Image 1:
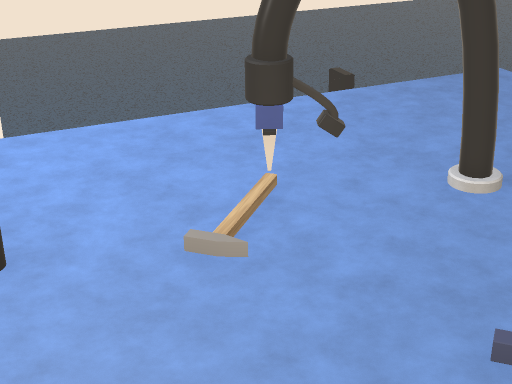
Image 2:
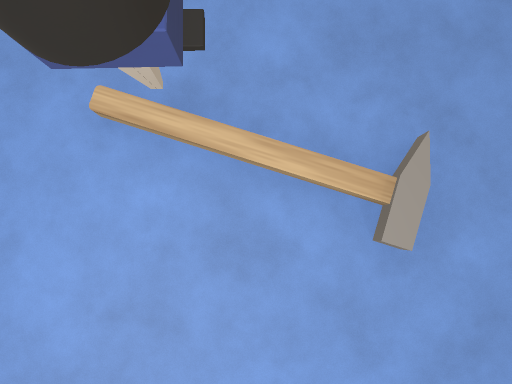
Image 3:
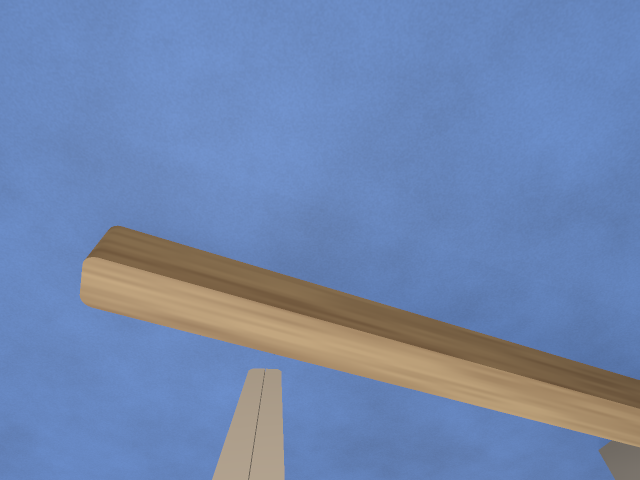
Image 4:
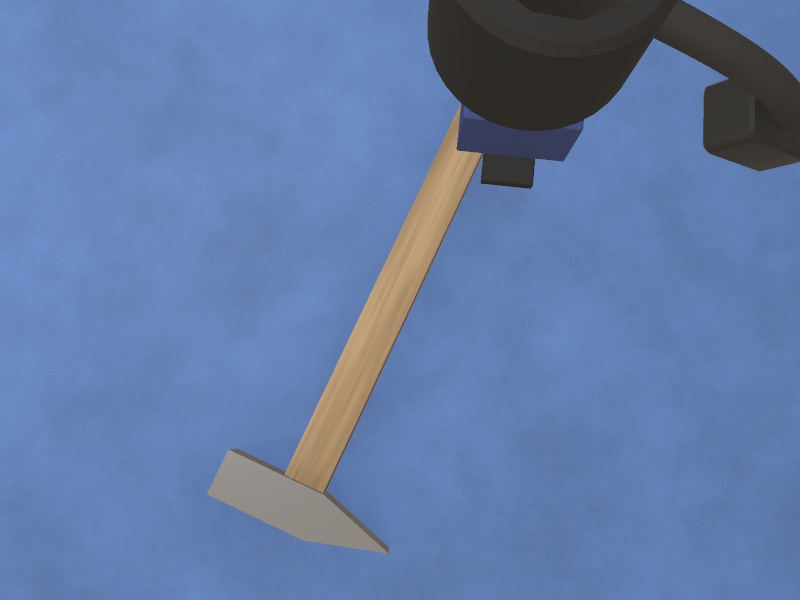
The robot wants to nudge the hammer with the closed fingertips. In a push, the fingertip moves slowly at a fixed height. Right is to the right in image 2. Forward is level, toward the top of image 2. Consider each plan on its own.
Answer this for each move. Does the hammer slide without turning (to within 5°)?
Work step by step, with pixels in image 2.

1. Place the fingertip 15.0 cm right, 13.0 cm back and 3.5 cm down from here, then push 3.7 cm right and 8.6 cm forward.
Center of mass: (379, 191)
Path: (360, 265) to (404, 154)
Looking along the push, its line passes 0.7 cm right of the center of mass.
Pushing on the right turns it counterclockwise.
Answer: No.

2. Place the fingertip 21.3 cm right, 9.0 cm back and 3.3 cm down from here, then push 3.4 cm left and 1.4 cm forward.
Center of mass: (379, 191)
Path: (440, 213) to (396, 195)
Looking along the push, its line passes 0.1 cm right of the center of mass.
That leaves almost no lever to turn it.
Answer: Yes.

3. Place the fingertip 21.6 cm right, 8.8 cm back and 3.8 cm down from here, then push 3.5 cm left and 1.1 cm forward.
Center of mass: (379, 191)
Path: (441, 210) to (396, 196)
Looking along the push, its line passes 0.1 cm right of the center of mass.
That leaves almost no lever to turn it.
Answer: Yes.
